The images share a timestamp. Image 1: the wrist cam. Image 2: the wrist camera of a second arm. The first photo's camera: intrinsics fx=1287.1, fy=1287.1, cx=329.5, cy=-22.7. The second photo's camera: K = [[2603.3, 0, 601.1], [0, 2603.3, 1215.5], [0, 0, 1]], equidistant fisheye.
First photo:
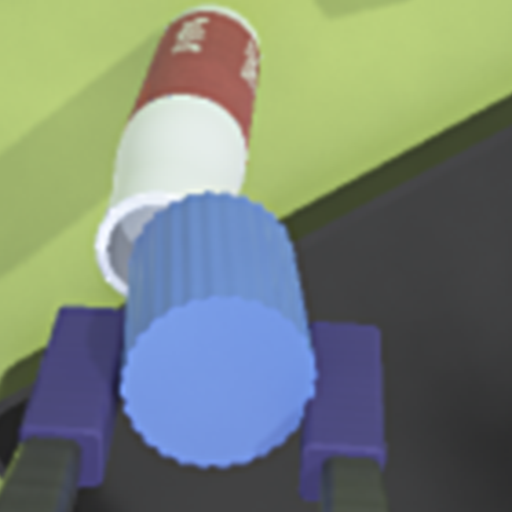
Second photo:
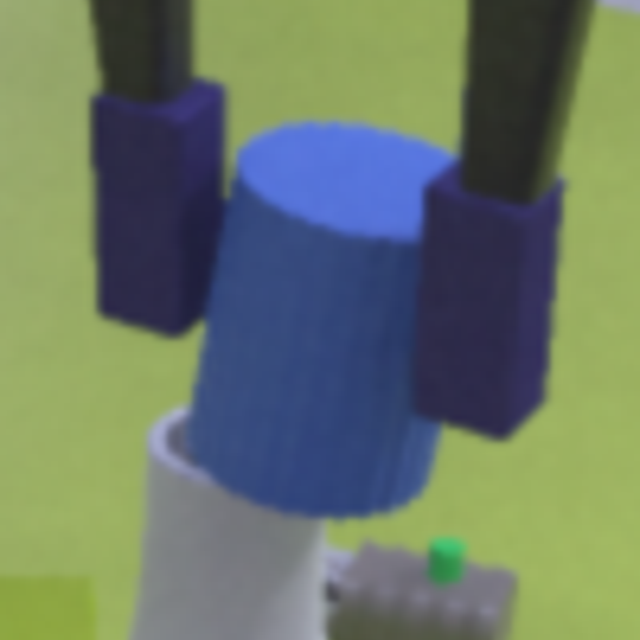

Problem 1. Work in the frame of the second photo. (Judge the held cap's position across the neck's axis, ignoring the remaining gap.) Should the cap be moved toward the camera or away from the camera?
away from the camera

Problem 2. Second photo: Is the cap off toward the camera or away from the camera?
toward the camera

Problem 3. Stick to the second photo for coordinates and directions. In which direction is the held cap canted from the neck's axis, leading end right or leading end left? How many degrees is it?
Left, 6 deg

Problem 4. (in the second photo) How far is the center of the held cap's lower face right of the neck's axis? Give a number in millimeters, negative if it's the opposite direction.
7

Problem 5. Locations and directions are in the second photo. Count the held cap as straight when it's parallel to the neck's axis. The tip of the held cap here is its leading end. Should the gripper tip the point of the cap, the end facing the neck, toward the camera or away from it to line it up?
Toward the camera

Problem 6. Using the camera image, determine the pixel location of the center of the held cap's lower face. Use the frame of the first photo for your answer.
[211, 266]

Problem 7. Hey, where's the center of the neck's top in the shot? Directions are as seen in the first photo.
[158, 251]

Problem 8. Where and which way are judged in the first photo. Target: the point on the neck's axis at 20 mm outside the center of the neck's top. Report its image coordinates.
[139, 322]

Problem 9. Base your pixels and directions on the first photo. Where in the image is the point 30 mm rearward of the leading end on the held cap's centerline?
[219, 382]

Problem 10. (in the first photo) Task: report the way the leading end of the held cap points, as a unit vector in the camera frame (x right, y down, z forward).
[-0.12, -0.27, 0.96]

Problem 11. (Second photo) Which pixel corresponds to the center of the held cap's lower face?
[308, 452]

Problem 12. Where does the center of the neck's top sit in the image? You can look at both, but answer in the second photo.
[240, 440]

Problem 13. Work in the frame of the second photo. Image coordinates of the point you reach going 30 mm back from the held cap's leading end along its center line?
[367, 180]

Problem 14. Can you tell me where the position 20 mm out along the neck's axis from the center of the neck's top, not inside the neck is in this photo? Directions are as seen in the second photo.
[254, 258]

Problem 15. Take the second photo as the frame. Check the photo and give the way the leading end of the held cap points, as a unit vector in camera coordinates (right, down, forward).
[-0.24, 0.66, 0.71]

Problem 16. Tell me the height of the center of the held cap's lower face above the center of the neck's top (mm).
2 mm

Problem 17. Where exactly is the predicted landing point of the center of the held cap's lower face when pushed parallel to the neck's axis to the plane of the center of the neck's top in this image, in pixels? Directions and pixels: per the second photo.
[306, 467]

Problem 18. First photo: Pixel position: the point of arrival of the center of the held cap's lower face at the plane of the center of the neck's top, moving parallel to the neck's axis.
[212, 260]
